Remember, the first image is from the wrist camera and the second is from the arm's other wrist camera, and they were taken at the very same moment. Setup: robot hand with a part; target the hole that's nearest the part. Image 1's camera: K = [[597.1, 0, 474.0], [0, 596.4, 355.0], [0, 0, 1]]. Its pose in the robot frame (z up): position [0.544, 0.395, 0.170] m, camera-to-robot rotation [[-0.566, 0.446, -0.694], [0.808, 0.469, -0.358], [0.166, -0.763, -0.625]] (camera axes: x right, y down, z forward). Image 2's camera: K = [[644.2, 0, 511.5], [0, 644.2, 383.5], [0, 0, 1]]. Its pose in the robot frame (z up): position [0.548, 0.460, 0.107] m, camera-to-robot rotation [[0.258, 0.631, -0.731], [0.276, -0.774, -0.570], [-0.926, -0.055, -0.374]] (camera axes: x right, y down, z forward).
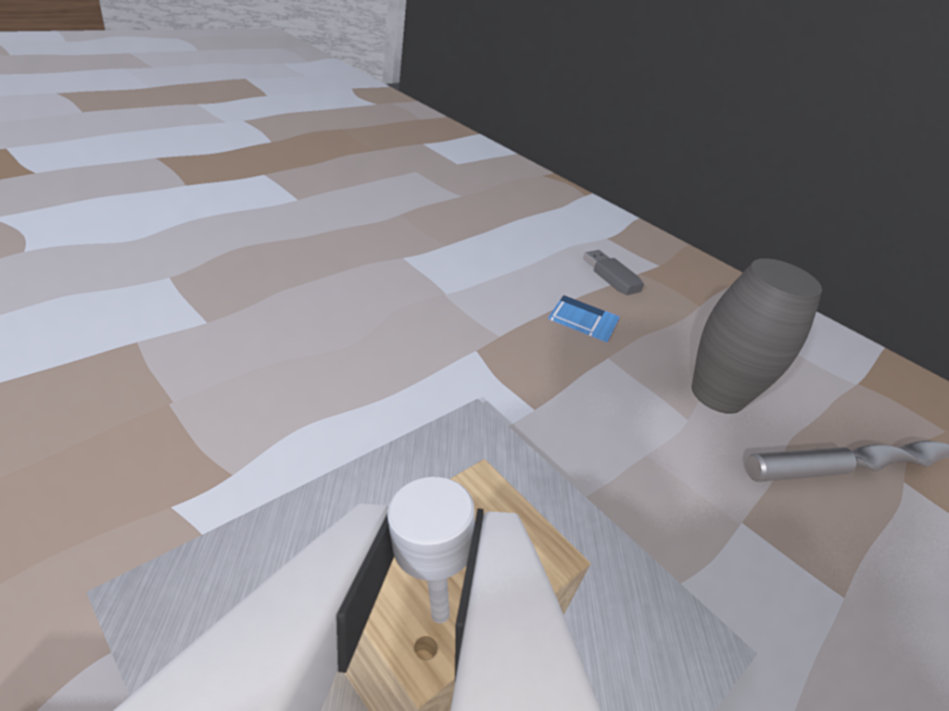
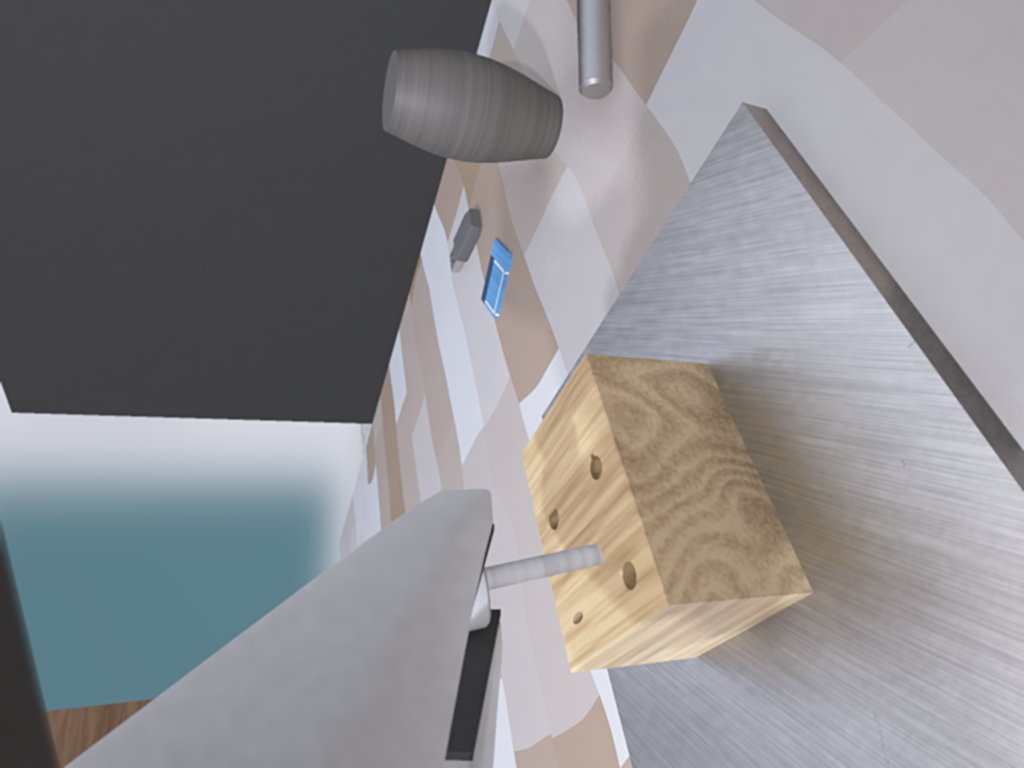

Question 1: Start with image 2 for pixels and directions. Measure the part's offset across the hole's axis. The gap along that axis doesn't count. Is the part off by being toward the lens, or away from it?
Away from the lens, 4.5 mm.
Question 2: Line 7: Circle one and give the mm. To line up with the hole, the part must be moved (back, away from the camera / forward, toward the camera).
Forward, toward the camera, 4.5 mm
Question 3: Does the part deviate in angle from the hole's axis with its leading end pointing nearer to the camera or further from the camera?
nearer
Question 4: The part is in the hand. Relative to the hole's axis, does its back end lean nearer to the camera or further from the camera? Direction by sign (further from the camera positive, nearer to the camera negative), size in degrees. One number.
7
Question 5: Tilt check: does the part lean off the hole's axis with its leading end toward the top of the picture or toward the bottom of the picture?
up
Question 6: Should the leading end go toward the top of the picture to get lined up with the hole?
no
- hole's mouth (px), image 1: (426, 646)
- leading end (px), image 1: (440, 614)
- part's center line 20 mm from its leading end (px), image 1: (435, 558)
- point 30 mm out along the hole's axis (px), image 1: (445, 572)
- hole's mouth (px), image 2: (628, 575)
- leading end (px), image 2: (598, 554)
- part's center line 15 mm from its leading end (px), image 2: (524, 570)
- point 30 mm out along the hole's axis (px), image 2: (475, 585)
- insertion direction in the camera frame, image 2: [0.93, 0.05, 0.37]
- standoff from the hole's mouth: 3.4 mm
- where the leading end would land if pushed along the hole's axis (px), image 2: (613, 553)
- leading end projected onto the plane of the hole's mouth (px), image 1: (438, 621)
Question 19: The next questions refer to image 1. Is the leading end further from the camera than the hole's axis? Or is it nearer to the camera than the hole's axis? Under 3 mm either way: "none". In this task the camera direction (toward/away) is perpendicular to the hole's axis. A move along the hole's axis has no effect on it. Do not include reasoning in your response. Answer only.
further
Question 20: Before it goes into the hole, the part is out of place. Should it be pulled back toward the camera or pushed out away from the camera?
Pulled back
